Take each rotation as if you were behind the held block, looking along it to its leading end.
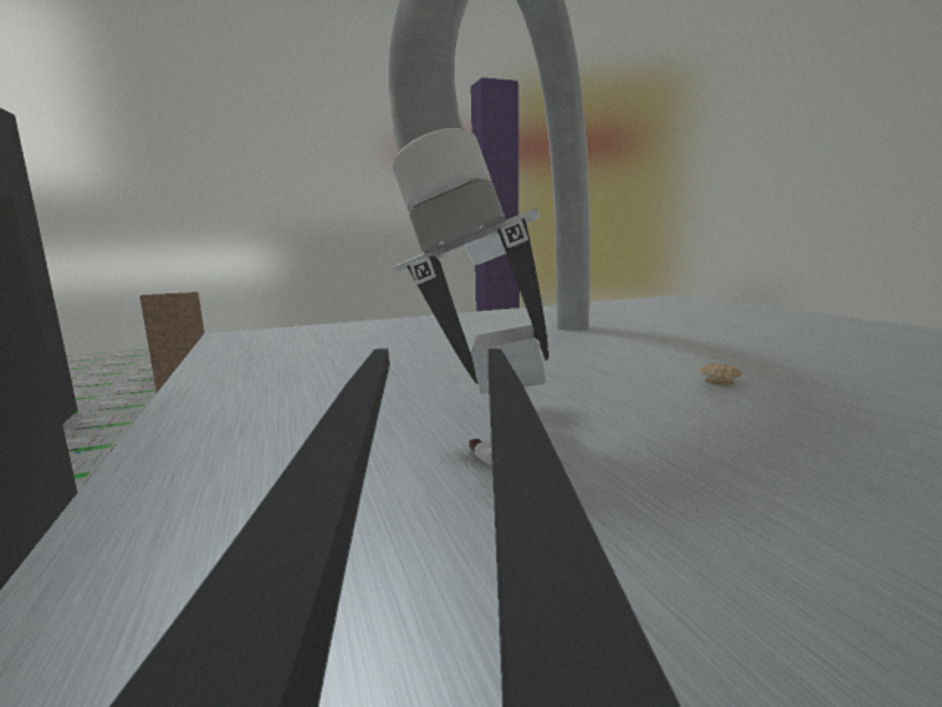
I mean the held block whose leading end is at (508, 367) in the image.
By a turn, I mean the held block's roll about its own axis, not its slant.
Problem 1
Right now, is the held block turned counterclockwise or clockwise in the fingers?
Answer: Counterclockwise
